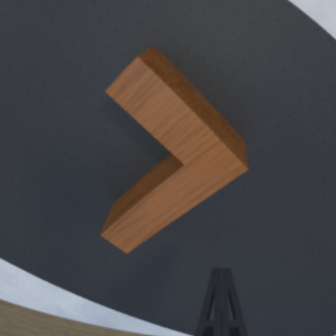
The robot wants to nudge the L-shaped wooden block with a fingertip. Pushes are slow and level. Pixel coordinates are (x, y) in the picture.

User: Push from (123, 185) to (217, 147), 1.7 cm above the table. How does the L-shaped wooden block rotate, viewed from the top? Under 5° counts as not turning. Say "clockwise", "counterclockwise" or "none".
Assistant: none
